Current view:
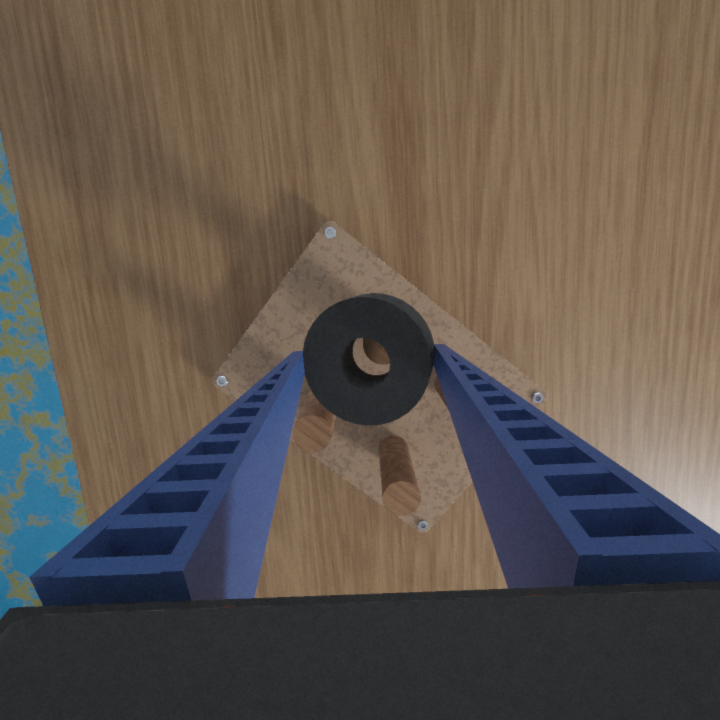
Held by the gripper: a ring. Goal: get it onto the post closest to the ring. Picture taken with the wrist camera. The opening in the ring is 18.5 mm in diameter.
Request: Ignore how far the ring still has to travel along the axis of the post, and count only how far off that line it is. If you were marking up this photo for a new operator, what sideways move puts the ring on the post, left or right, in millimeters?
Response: Right, 4 mm
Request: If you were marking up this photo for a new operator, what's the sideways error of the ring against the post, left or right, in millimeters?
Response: Left, 4 mm
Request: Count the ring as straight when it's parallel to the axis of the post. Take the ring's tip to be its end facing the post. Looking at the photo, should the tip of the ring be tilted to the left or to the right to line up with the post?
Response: To the left.
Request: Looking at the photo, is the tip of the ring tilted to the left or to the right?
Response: To the right.
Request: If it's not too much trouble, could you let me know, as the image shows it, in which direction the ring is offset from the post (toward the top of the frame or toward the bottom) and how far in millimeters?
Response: Toward the bottom of the frame, 2 mm
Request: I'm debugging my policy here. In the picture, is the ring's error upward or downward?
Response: Downward
